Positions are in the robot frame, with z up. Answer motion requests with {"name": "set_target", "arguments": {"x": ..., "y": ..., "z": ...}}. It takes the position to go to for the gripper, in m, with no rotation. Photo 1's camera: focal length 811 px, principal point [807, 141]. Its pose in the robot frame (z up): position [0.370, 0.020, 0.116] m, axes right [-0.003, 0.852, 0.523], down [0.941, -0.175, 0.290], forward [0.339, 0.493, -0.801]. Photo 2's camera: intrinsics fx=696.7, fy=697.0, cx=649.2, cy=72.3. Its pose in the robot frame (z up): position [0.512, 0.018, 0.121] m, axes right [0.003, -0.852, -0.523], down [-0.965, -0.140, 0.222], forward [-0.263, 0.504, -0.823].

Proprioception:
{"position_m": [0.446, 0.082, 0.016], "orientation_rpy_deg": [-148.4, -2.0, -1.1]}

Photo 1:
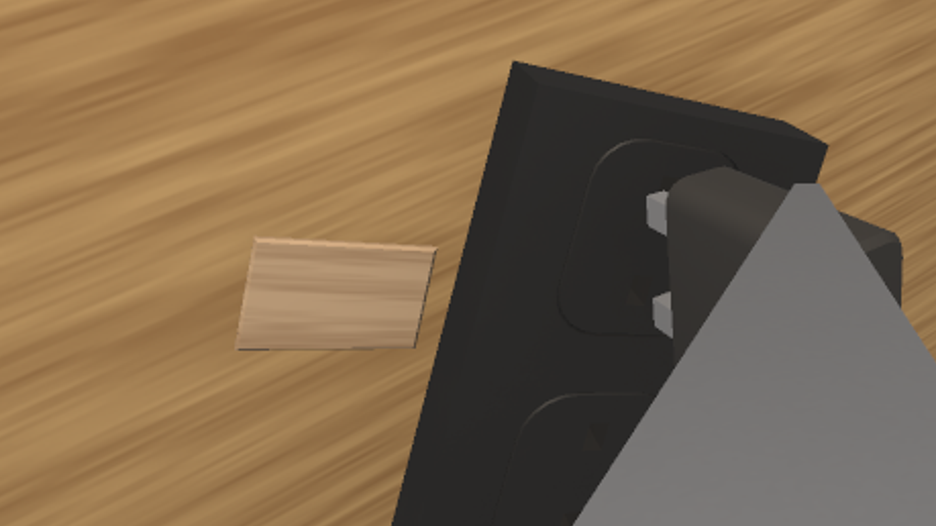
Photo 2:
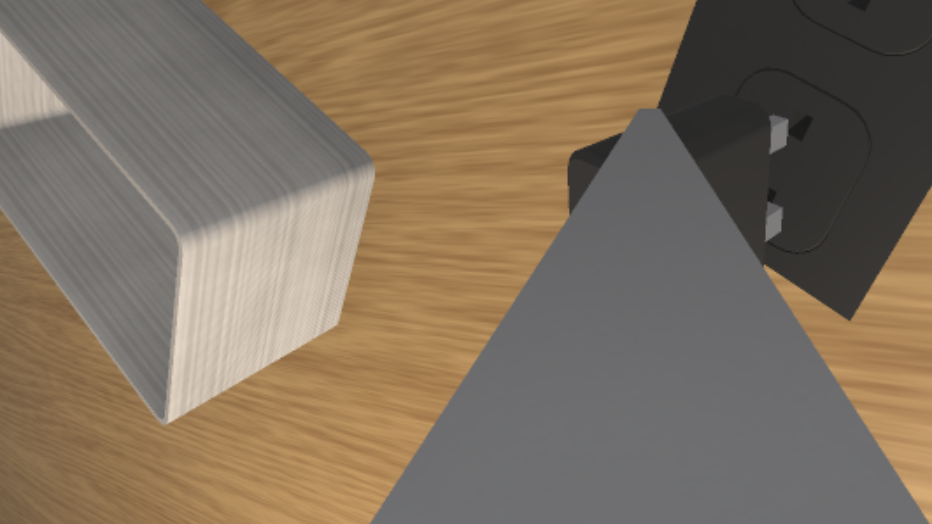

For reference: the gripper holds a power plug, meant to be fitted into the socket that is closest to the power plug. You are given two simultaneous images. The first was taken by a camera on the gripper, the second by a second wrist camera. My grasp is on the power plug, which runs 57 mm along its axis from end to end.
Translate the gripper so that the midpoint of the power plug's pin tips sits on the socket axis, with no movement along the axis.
{"name": "set_target", "arguments": {"x": 0.446, "y": 0.084, "z": 0.016}}
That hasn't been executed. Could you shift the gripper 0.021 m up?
{"name": "set_target", "arguments": {"x": 0.446, "y": 0.082, "z": 0.037}}
